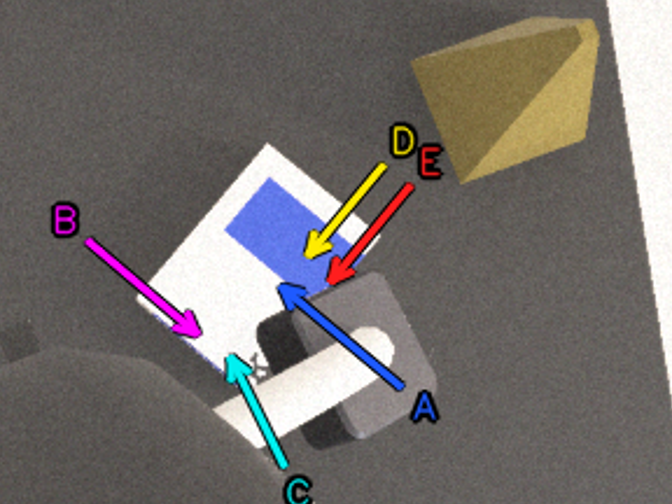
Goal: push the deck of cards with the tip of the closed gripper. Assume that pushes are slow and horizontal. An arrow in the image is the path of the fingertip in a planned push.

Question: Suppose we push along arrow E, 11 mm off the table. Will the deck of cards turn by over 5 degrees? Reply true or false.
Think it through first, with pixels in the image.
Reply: The push goes from [409, 186] to [332, 280].
In the image, it goes mostly down.
The center of mass is at [256, 268].
The push's line passes right of the center of mass.
Pushing down, right of the center of mass, turns it clockwise.
Answer: true
